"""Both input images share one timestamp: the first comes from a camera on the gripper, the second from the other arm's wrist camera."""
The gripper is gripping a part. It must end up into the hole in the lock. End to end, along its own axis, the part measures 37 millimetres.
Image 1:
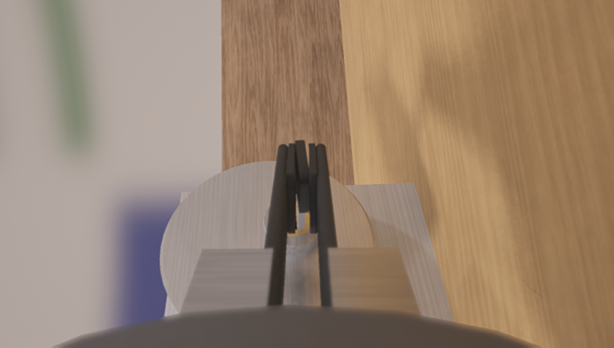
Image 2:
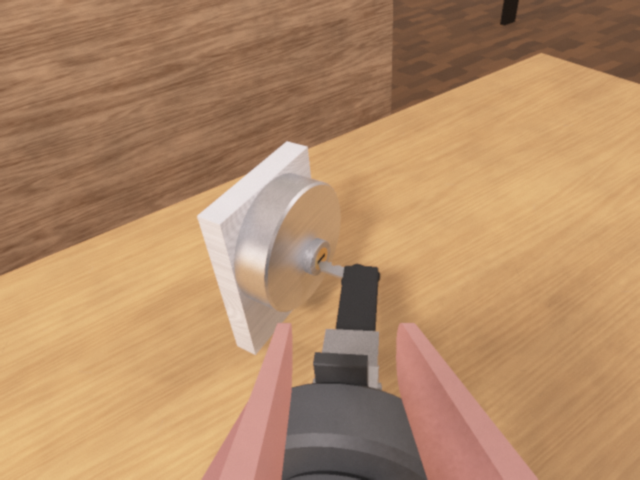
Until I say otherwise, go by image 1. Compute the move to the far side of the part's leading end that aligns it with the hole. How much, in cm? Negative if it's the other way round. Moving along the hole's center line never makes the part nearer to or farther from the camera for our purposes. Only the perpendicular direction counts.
0.20
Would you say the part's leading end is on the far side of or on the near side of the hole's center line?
near side
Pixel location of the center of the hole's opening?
[293, 220]
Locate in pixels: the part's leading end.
[300, 224]
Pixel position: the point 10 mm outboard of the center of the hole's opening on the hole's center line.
[293, 204]
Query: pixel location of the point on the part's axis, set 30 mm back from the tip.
[301, 172]
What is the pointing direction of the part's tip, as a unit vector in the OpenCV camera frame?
[-0.03, 0.64, 0.77]
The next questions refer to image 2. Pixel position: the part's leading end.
[319, 264]
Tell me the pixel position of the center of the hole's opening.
[321, 258]
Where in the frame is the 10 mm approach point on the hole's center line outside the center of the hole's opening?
[335, 263]
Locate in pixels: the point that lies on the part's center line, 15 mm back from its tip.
[341, 272]
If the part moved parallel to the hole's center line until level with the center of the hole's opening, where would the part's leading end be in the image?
[319, 263]
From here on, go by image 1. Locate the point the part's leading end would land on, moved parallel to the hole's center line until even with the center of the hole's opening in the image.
[300, 224]
